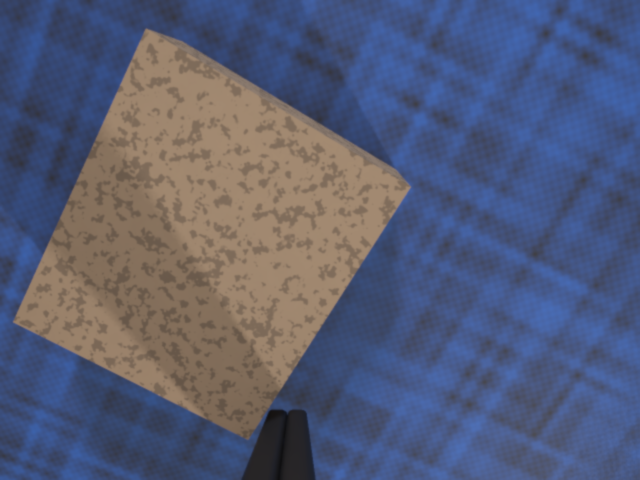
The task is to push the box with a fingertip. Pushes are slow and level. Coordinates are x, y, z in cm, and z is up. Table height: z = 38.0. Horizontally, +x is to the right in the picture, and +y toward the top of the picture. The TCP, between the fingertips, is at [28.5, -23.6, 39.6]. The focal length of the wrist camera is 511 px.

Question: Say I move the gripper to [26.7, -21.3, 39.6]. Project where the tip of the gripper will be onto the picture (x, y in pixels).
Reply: [212, 344]

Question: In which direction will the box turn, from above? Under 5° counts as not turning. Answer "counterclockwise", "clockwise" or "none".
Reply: clockwise

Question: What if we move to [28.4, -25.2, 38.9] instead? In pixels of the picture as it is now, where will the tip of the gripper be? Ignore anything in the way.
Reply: [288, 465]
